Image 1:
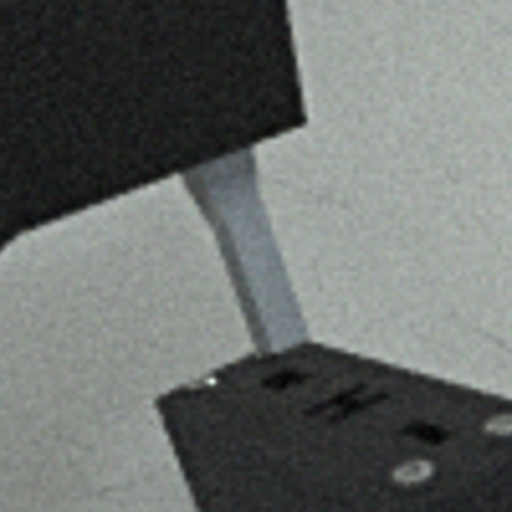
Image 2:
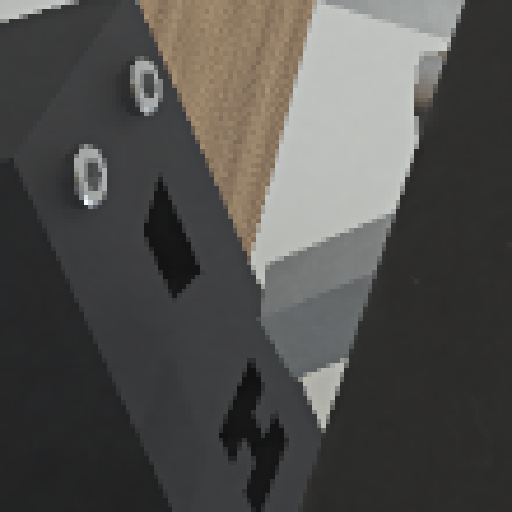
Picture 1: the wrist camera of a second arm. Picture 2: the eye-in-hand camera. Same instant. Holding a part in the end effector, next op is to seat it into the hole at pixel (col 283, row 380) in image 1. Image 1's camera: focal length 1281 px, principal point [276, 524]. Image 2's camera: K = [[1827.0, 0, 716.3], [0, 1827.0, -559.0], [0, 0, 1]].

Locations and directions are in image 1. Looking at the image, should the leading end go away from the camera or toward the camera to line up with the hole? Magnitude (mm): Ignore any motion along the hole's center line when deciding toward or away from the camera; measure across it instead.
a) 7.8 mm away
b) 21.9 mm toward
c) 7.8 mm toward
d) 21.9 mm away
a
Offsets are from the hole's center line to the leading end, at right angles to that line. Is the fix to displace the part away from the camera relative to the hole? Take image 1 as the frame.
Yes
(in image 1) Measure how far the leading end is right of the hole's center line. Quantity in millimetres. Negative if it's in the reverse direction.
1.1
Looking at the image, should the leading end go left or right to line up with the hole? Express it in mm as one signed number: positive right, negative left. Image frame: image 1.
-1.1
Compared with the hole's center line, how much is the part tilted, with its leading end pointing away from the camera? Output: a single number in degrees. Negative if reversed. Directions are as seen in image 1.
-7
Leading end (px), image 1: [281, 346]
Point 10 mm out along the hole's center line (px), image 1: [257, 305]
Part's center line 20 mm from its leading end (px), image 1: [221, 178]
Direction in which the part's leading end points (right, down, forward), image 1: [0.34, 0.90, 0.28]
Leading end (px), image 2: [283, 328]
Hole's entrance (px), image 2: [169, 244]
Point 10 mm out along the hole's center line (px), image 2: [297, 211]
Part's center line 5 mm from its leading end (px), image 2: [344, 304]
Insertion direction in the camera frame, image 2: [-0.95, 0.29, 0.12]
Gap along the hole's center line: 6.4 mm
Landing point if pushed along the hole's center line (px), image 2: [201, 349]
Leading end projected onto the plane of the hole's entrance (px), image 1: [298, 396]
